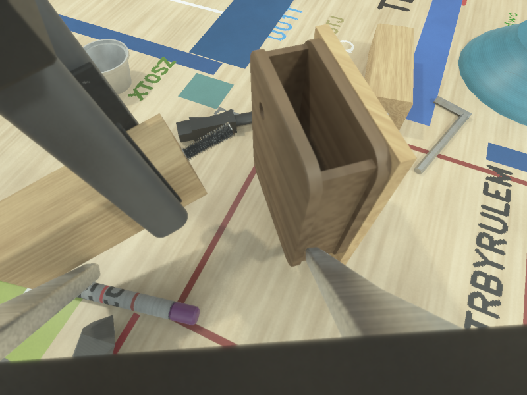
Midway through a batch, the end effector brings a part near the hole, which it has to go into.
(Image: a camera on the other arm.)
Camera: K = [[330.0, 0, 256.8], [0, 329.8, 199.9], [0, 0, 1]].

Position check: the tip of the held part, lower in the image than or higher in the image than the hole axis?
lower
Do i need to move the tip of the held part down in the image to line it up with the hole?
no
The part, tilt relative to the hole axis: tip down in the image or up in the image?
up
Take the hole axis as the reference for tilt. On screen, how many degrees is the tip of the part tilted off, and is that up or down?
16°, up
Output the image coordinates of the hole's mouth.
(261, 111)
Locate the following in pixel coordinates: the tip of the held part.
(231, 129)
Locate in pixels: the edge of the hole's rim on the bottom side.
(263, 120)
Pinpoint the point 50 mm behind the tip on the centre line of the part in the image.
(111, 195)
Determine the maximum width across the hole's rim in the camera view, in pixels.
19 px
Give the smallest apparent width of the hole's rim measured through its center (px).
4 px
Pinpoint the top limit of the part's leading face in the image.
(227, 122)
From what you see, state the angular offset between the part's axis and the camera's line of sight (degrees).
82°
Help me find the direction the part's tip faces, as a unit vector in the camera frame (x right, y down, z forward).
[0.86, -0.50, 0.10]
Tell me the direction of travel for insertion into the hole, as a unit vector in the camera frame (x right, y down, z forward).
[0.96, -0.24, 0.13]
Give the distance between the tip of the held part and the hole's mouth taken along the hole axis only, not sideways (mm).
11.6 mm
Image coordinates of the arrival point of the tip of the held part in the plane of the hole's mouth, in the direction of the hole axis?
(261, 122)
